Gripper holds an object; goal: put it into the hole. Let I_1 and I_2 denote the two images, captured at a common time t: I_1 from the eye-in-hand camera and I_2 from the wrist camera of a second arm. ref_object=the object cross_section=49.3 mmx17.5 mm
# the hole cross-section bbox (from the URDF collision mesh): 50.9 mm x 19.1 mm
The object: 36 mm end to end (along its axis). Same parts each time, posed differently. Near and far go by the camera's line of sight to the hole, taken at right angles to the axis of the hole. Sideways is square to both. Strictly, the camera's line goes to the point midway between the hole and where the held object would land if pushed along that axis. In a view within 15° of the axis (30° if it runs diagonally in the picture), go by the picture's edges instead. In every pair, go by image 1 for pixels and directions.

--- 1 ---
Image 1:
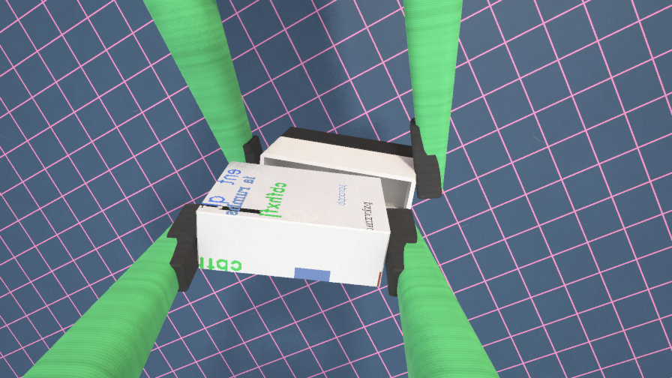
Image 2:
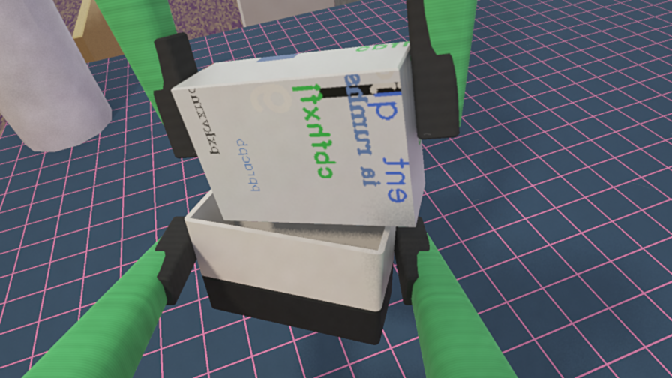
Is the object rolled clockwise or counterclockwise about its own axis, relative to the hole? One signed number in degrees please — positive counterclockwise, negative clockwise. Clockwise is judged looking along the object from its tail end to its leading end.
0
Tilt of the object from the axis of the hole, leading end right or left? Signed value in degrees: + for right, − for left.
-9
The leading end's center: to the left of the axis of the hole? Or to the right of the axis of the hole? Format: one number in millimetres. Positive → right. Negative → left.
-9.2
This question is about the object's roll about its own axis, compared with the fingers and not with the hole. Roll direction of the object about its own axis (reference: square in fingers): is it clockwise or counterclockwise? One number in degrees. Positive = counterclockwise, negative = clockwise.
-6
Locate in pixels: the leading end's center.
[304, 193]
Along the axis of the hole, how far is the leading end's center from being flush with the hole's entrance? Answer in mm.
4.8 mm

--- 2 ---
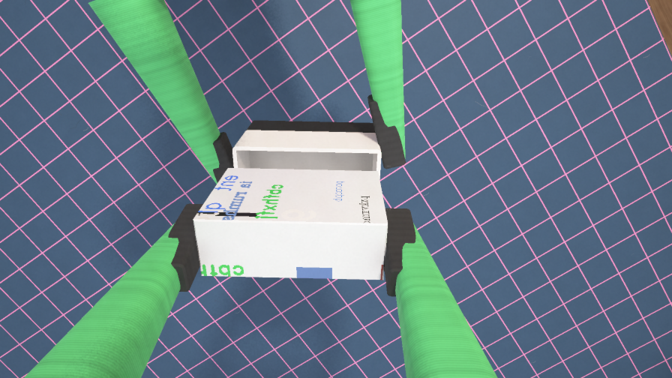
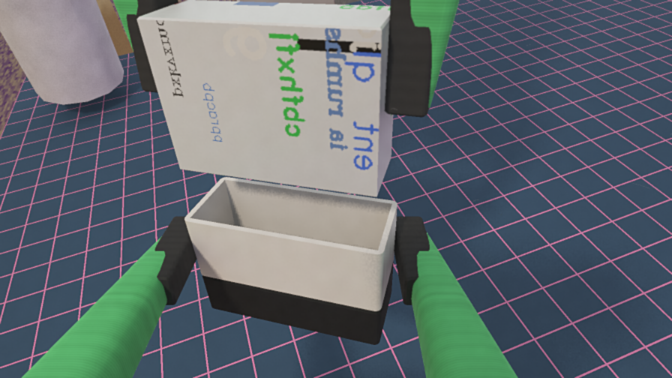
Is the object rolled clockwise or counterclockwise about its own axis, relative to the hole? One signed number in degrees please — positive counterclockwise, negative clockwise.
0
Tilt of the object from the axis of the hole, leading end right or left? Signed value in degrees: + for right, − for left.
0
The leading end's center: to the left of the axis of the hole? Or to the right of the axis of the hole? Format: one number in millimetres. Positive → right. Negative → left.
0.0
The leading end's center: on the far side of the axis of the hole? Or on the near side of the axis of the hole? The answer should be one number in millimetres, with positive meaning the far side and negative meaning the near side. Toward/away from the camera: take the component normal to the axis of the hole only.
0.0
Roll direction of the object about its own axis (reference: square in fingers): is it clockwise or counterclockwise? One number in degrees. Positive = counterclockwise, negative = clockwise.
0
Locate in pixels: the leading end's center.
[303, 193]
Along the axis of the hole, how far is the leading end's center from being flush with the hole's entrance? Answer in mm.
14.6 mm
